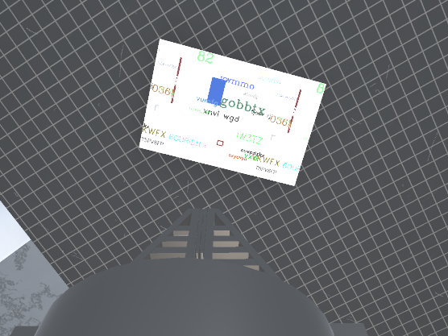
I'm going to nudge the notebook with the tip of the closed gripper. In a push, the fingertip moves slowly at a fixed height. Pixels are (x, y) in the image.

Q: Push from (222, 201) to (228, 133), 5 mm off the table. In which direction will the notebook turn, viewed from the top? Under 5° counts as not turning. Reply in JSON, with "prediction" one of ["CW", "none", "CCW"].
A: {"prediction": "none"}
